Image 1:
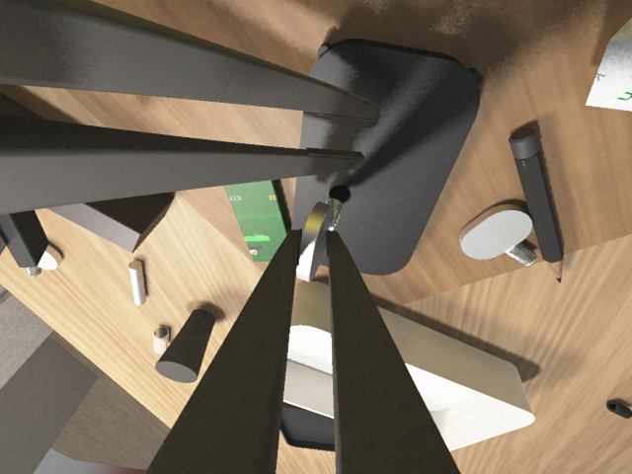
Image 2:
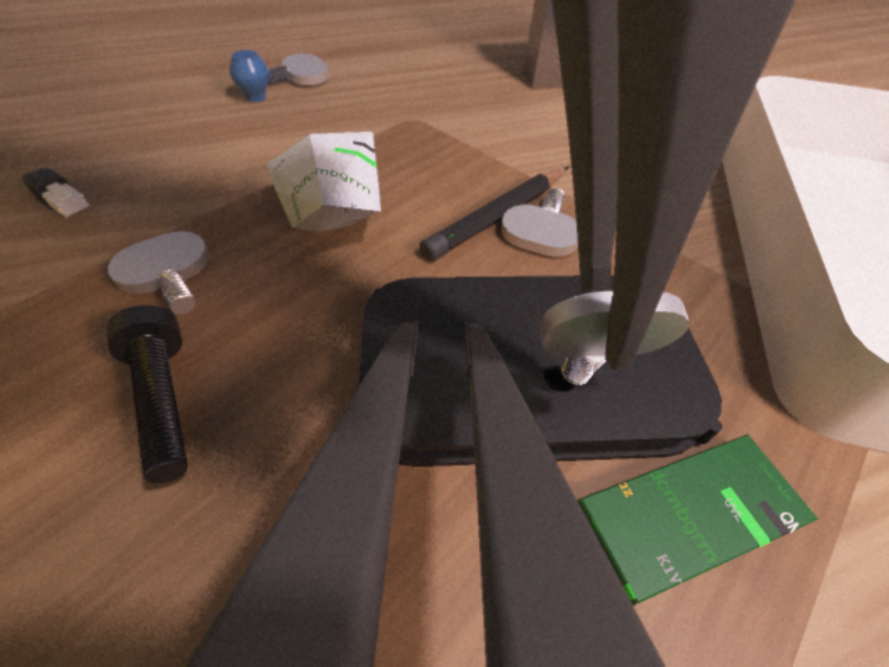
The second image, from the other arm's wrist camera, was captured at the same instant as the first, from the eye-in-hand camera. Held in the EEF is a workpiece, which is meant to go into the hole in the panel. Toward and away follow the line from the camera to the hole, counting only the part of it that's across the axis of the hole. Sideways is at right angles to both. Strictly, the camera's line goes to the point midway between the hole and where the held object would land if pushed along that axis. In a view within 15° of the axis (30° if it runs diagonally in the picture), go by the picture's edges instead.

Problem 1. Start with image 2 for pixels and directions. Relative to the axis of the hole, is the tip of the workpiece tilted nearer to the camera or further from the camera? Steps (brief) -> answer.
If it were straight, the workpiece would be seen about 38° from end-on
It's seen about 30° from end-on
Its tail end leans 38 - 30 = 8° nearer to the camera, so its tip points further from the camera
=> Further
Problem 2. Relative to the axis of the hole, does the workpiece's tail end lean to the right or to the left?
Right
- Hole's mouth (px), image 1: [339, 194]
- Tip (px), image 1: [334, 206]
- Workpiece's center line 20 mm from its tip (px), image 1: [322, 228]
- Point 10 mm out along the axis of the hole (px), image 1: [338, 205]
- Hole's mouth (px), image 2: [559, 377]
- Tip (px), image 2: [575, 371]
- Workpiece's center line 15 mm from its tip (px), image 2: [590, 352]
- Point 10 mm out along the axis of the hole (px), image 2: [566, 360]
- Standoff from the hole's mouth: 6.5 mm
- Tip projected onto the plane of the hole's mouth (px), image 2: [570, 381]
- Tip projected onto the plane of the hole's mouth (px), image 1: [335, 199]
